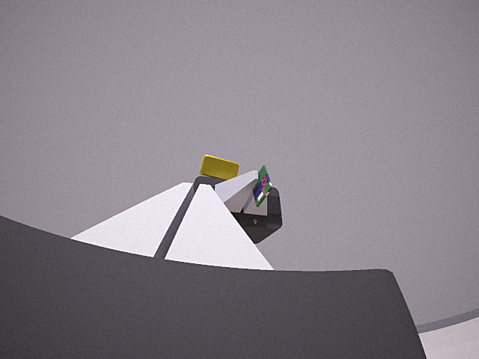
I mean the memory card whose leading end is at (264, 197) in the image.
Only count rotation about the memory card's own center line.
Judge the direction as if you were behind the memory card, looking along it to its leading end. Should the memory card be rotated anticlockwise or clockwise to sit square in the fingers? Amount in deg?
Clockwise, 10°
